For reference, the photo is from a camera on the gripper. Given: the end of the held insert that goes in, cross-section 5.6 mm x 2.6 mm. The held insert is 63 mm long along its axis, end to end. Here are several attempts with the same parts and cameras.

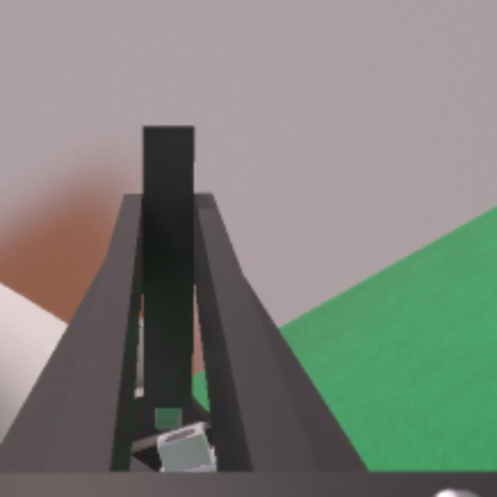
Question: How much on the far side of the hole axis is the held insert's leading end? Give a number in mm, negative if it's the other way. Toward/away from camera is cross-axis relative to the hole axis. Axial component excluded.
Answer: +1.1
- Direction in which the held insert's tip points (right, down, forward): [0.00, 0.99, 0.15]

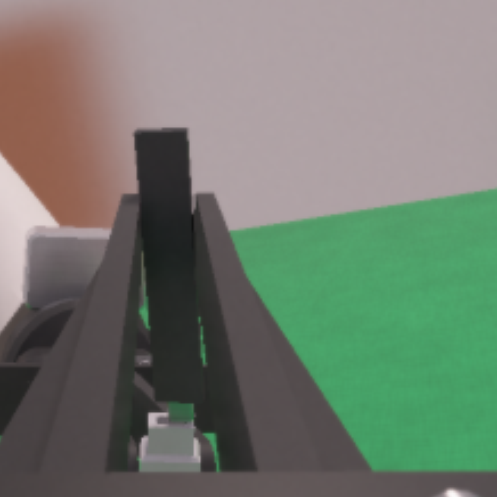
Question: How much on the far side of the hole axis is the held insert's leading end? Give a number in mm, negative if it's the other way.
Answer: -0.6
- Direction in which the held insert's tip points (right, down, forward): [0.07, 0.97, 0.23]

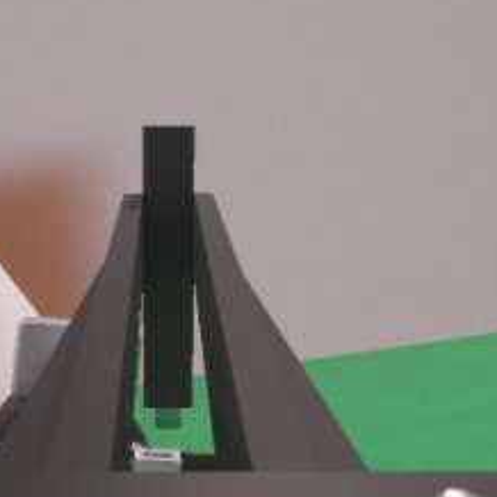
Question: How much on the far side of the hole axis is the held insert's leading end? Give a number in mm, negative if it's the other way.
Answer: -1.8
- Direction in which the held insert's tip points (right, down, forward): [0.00, 0.99, 0.15]

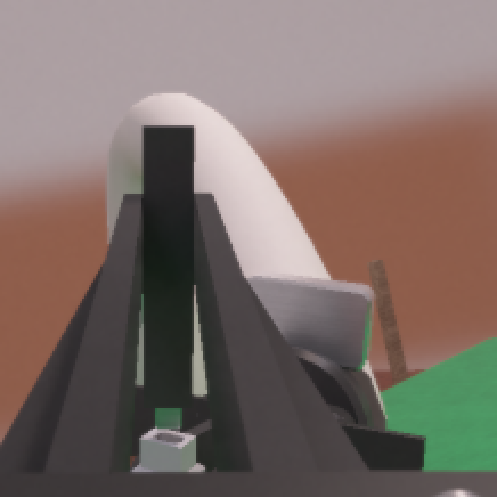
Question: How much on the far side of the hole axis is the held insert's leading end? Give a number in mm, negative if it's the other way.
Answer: +0.3
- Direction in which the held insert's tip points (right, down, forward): [0.00, 0.99, 0.15]

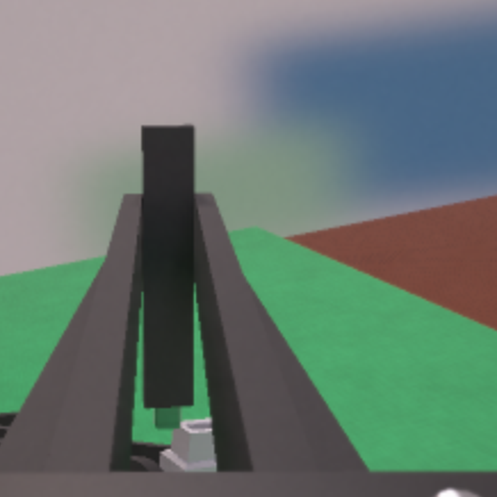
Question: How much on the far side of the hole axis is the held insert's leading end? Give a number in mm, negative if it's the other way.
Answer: -4.8
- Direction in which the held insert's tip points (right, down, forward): [0.00, 0.99, 0.15]

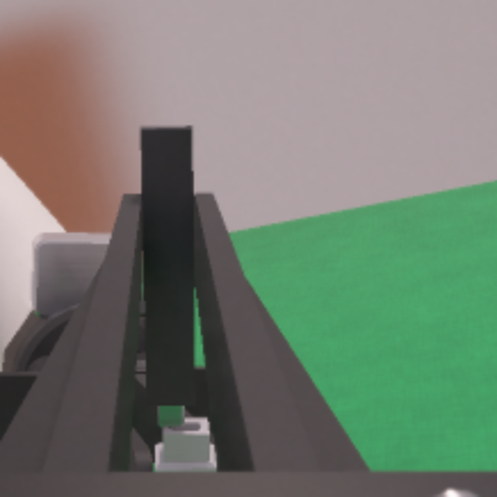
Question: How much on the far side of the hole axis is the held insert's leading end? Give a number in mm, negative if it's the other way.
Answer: -0.1
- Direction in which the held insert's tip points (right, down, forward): [0.02, 0.98, 0.19]

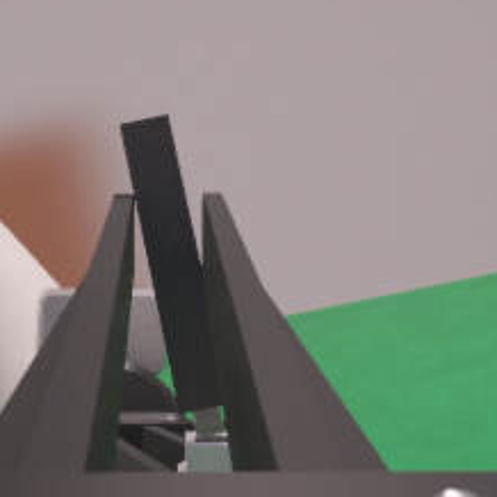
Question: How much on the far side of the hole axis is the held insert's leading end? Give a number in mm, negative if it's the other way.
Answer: -0.2
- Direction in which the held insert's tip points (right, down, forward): [0.21, 0.96, -0.18]

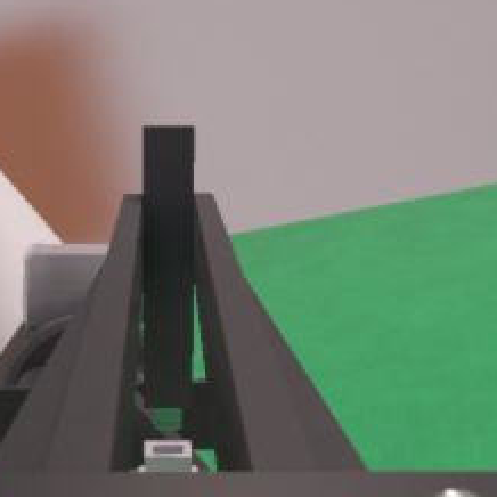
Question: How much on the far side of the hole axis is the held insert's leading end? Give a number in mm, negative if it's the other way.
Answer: 0.0
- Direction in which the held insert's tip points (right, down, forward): [0.00, 0.99, 0.15]
